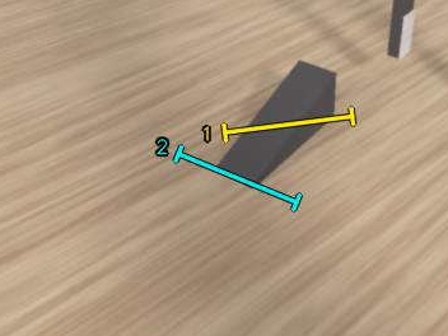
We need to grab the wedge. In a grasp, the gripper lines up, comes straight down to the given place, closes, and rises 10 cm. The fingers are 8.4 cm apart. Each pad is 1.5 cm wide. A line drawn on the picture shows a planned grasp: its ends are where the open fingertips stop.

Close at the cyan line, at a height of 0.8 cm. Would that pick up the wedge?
No.
